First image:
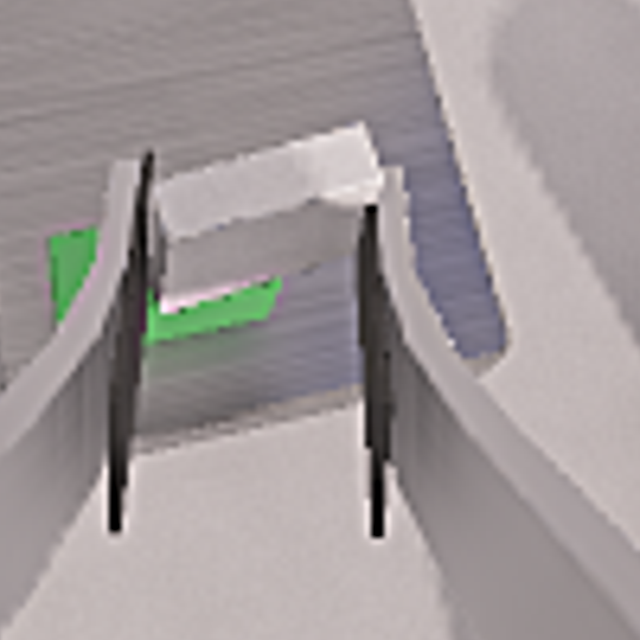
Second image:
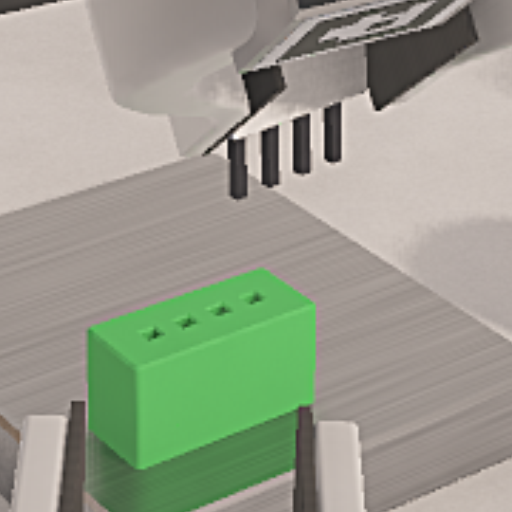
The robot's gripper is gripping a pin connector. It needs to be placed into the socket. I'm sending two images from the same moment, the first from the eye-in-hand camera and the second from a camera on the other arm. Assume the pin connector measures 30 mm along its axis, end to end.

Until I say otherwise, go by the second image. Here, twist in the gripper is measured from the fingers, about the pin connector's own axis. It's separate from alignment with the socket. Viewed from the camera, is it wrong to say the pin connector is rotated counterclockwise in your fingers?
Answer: No

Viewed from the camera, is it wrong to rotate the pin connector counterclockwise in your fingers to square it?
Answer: Yes

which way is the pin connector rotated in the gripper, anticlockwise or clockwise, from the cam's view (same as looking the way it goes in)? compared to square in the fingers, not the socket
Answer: anticlockwise

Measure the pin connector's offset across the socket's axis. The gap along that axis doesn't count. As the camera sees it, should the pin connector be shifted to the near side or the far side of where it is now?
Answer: the far side

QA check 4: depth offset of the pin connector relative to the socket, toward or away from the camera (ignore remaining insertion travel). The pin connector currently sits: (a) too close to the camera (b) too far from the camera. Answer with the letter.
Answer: a

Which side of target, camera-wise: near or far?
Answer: Near.

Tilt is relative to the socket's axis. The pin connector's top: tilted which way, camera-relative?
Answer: Away from the camera.

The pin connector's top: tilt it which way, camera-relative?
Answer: Toward the camera.

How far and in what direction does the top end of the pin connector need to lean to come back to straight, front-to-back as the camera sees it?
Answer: 3° toward the camera

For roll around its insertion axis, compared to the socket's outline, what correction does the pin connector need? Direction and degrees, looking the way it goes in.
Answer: Clockwise 6°

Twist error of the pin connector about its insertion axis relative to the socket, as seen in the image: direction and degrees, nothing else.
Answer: counterclockwise 6°

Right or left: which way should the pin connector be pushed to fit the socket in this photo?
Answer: It should be pushed to the left.

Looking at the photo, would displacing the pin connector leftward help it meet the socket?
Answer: Yes
